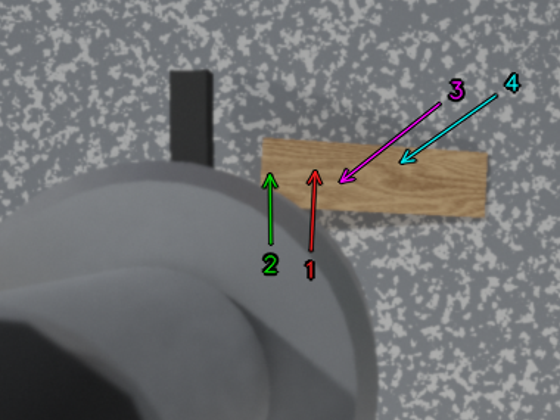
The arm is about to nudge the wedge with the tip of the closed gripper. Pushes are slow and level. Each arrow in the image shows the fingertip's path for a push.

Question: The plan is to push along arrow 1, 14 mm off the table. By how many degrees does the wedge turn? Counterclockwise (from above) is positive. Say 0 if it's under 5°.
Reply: -20

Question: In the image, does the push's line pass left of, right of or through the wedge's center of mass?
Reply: Left of it

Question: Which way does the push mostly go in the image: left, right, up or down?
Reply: up

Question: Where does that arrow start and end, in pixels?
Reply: From (311, 250) to (315, 171)
